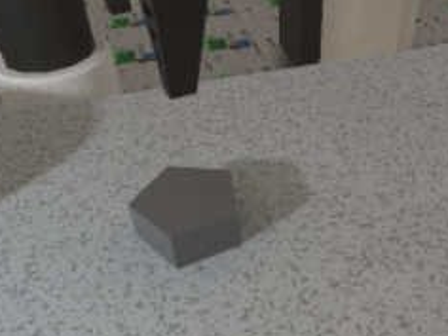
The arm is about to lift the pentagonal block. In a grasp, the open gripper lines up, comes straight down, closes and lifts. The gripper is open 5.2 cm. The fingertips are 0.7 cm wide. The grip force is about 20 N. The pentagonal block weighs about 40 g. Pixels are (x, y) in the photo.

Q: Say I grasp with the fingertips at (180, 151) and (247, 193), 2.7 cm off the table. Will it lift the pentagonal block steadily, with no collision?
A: No.
